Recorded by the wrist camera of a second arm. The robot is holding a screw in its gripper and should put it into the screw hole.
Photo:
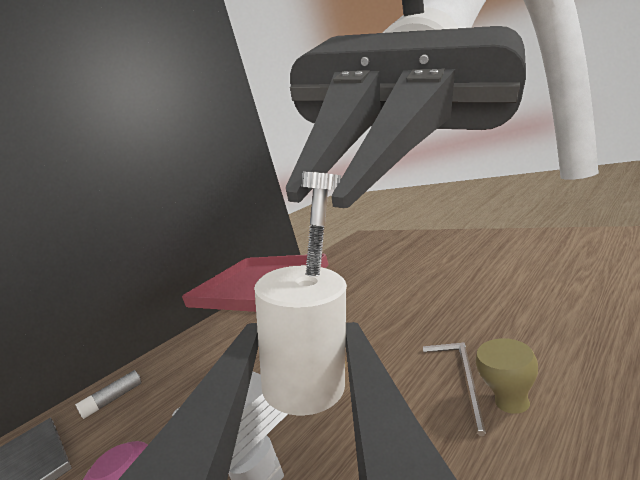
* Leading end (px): (312,274)
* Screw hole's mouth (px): (306,281)
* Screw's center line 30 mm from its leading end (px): (319,197)
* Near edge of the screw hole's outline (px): (306,284)
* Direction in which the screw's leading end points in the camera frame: [-0.10, 0.98, 0.14]
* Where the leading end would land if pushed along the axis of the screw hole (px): (312,283)
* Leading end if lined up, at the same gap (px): (306,272)
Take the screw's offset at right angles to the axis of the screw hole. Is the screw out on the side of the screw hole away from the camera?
No
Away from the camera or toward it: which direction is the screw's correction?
Away from the camera.
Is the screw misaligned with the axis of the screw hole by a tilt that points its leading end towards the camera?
Yes
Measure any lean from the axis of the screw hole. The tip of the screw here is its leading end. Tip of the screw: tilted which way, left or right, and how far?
6.3° to the left
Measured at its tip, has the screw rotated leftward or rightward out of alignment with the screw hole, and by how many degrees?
Leftward, 6.3°
